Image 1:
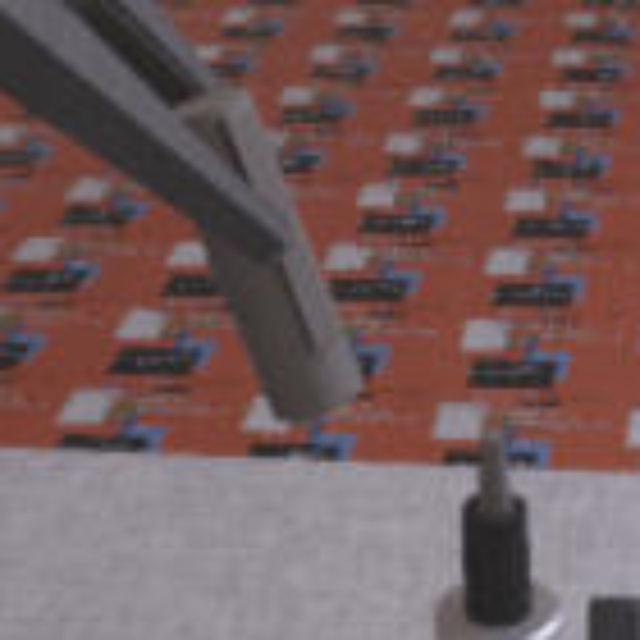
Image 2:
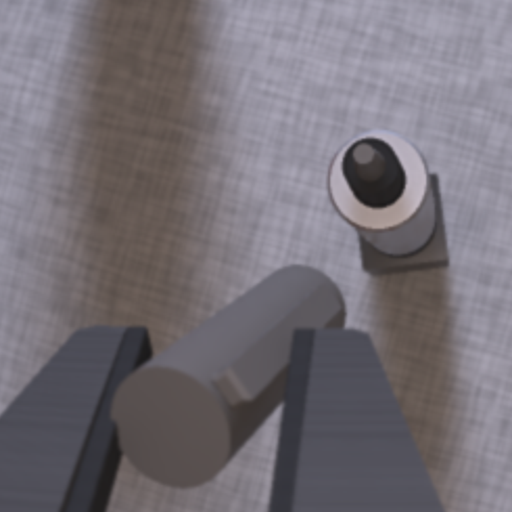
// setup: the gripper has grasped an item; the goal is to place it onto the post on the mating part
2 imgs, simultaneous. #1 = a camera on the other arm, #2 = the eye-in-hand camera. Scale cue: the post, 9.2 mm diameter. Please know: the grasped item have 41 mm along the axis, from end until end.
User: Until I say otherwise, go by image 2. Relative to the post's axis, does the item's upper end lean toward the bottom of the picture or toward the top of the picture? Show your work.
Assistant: Leading end at [301, 309]
30 mm back along its center line: [212, 389]
If it were straight, that would be at [255, 307]
The difference has a component of 83.7 px toward the bottom of the picture
At about 9.88 px/mm, that's 83.7 / 9.88 = 8.5 mm
Its upper end leans asin(8.5 / 30) = 16° that way, so its leading end points toward the top of the picture
=> down

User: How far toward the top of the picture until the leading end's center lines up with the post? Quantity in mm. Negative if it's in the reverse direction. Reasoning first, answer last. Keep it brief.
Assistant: Leading end at [301, 309], post at [363, 153]
Gap along the axis ≈ 3.1 mm
Pushed straight on, it lands at [305, 310]
Its miss has a component of 156.7 px toward the bottom of the picture
Scale that way ≈ 7.44 px/mm
Offset = 156.7 / 7.44 = 21.1 mm
=> +21.1

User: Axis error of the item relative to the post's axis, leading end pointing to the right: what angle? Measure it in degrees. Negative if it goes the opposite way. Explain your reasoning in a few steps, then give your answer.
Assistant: Leading end at [301, 309]
30 mm back along its center line: [212, 389]
If it were straight, that would be at [255, 307]
The difference has a component of 45.9 px to the left
At about 9.6 px/mm, that's 45.9 / 9.6 = 4.8 mm
Its upper end leans asin(4.8 / 30) = 9° that way, so its leading end points to the right
=> +9
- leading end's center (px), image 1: [319, 400]
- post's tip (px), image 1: [492, 435]
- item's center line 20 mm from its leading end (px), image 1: [261, 259]
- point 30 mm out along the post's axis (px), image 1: [484, 215]
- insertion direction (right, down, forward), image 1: [0.03, 0.91, 0.42]
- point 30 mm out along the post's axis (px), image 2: [337, 105]
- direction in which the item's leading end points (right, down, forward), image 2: [0.20, -0.13, 0.97]
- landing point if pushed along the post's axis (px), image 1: [320, 421]

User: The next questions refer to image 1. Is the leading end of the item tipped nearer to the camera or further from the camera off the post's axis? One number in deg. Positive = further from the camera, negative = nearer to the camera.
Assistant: -8

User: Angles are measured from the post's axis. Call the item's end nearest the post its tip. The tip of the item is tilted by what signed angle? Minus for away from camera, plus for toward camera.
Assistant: +8°
